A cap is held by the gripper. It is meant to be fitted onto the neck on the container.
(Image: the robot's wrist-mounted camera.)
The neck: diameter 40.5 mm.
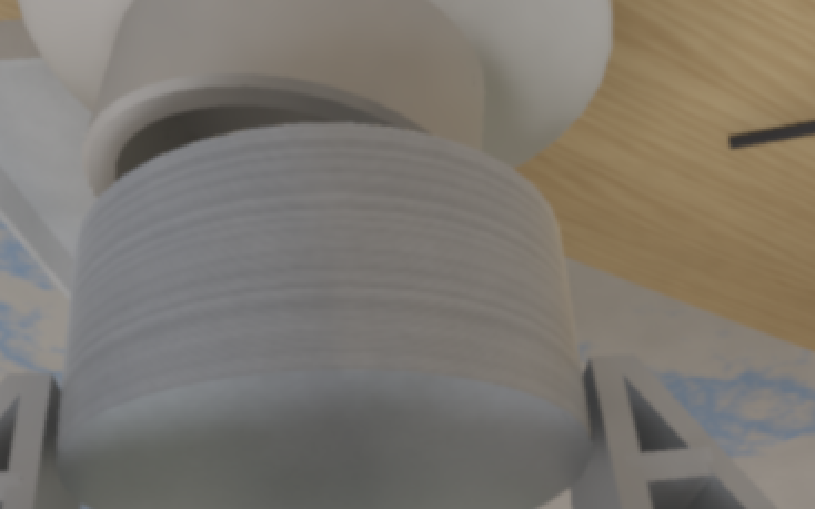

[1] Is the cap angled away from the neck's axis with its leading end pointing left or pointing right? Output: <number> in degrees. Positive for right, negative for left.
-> -9

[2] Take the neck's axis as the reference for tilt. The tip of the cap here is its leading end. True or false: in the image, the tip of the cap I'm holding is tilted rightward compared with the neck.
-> False

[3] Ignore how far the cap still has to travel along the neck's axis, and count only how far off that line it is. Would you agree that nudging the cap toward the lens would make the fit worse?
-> Yes

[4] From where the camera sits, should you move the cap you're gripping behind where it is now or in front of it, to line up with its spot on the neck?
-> Behind

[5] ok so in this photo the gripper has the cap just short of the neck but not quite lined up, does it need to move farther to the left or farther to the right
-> farther to the left

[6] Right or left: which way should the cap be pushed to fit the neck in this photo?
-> It should be pushed to the left.

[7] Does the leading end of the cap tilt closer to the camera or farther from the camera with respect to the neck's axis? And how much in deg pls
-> 3 degrees farther

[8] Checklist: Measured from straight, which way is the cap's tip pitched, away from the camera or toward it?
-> The tip is pitched 3° away from the camera.

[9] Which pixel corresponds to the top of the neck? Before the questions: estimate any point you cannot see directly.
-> (275, 204)

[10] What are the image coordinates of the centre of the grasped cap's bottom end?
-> (318, 267)

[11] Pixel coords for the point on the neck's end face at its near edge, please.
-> (290, 90)

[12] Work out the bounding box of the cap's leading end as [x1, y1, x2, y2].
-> [75, 121, 557, 369]

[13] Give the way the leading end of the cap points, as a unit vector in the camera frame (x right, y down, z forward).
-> [-0.03, -0.77, 0.63]

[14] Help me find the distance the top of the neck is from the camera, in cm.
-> 11.8 cm

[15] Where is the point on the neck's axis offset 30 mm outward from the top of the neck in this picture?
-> (225, 487)

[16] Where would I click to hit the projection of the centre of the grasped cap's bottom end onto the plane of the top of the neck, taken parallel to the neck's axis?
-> (328, 195)

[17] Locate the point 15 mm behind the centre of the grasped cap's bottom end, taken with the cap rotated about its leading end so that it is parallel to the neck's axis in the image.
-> (295, 413)
